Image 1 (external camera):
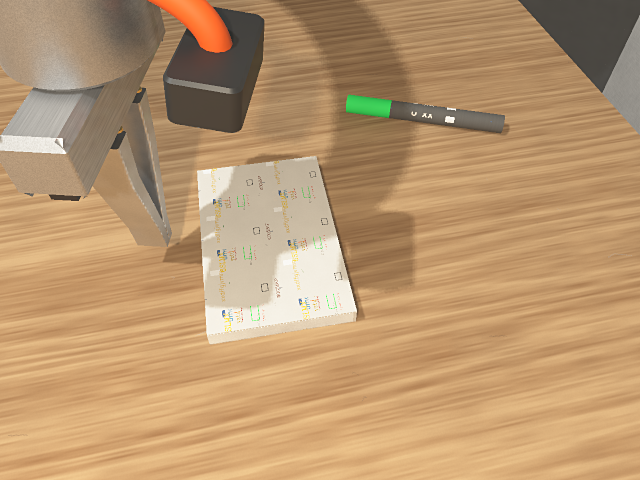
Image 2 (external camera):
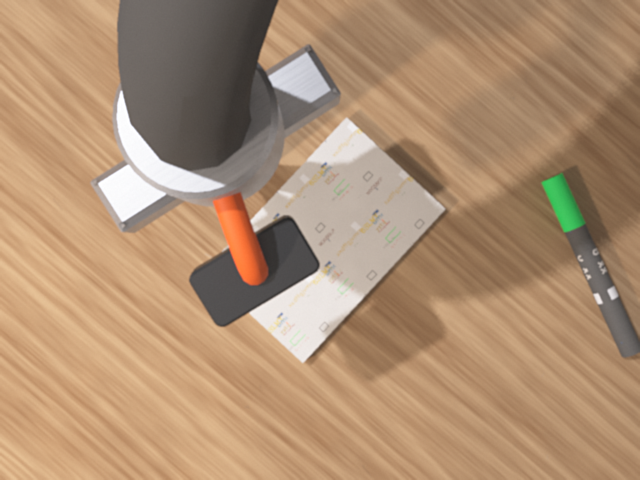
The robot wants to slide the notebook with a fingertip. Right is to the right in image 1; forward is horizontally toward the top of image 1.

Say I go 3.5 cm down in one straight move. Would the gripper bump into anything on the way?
Yes
